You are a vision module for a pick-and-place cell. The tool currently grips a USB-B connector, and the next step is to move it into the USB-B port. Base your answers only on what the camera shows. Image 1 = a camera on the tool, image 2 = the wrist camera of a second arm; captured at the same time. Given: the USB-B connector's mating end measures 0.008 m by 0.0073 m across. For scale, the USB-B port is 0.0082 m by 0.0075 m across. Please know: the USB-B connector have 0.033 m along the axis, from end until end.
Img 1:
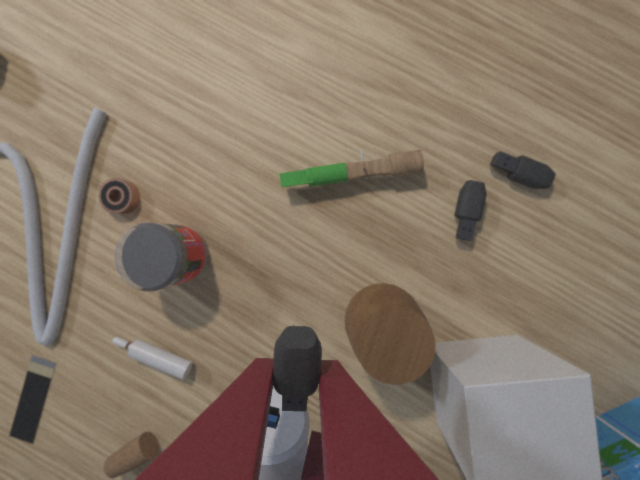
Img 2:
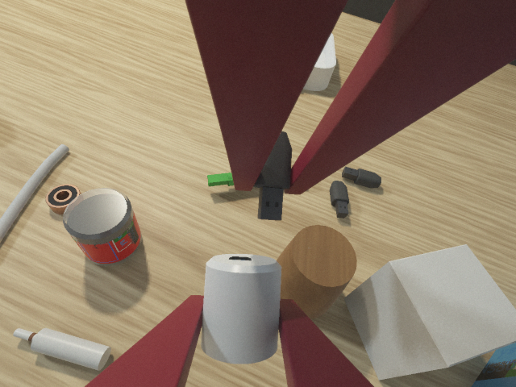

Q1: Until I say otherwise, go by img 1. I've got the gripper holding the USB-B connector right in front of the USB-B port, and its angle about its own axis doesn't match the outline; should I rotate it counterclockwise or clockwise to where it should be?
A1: Rotate it 13° clockwise.

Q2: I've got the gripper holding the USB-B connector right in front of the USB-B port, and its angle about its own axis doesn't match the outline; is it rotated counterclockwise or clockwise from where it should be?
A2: It's rotated 13° counterclockwise from where it should be.

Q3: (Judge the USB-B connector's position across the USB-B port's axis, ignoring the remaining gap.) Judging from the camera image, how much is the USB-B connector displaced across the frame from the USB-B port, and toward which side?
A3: 9.0 mm toward the right

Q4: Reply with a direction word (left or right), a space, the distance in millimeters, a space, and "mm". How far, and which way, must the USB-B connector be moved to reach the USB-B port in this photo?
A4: left 9.0 mm

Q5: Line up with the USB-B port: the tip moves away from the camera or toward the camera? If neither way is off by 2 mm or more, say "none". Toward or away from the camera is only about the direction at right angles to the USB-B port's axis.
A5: away

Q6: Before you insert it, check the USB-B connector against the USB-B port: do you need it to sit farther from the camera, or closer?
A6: Farther
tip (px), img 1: (294, 400)
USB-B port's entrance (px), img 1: (268, 416)
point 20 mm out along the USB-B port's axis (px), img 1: (267, 384)
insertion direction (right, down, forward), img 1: [-0.06, 0.81, 0.58]
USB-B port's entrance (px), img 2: (240, 258)
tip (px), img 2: (268, 219)
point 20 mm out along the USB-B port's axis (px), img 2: (243, 204)
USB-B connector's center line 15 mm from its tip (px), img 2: (270, 179)
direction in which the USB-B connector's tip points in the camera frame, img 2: [-0.07, 1.00, -0.05]
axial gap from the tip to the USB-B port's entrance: 15.0 mm
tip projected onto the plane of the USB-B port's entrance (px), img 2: (266, 259)
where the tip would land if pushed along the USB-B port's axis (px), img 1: (293, 423)

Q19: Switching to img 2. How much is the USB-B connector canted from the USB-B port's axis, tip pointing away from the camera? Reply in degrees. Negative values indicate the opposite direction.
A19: 0
